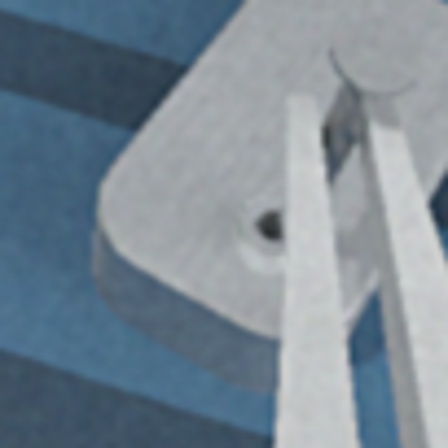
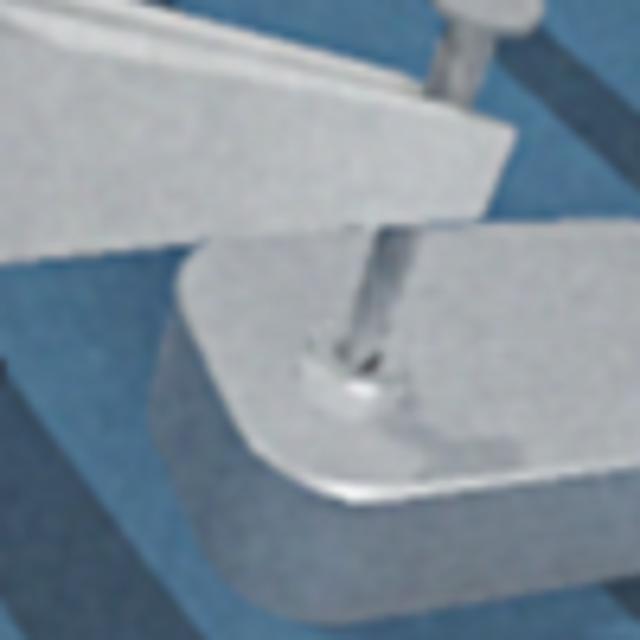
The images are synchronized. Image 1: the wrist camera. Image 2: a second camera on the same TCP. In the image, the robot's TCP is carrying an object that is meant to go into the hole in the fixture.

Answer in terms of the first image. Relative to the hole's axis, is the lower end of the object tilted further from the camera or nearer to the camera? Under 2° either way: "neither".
further
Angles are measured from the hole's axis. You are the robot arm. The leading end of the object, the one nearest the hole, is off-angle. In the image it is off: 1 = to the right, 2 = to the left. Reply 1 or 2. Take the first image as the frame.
2
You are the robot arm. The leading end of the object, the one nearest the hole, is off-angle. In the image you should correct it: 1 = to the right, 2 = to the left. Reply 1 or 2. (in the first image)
1
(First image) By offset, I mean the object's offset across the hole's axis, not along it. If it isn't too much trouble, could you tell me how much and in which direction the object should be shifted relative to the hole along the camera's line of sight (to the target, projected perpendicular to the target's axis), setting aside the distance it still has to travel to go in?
2 mm away from the camera
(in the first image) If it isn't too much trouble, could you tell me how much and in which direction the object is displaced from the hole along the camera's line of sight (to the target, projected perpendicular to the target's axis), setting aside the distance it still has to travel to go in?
2 mm toward the camera
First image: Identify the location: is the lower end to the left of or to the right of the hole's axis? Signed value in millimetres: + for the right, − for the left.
2
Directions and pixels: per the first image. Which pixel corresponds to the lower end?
x=285, y=243
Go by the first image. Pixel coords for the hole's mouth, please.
x=274, y=225
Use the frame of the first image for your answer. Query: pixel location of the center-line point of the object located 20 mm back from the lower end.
x=321, y=169
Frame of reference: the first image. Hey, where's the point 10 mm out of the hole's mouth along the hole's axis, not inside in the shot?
x=287, y=184
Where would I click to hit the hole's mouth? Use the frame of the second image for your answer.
x=359, y=354
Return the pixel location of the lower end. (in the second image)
x=354, y=371
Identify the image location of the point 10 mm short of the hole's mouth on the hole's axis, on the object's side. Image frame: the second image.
x=385, y=273
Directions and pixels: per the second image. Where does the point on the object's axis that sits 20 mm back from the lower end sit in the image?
x=406, y=215
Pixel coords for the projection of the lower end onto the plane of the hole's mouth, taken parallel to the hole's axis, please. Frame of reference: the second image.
x=353, y=372
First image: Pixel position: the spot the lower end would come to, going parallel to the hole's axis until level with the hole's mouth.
x=285, y=243
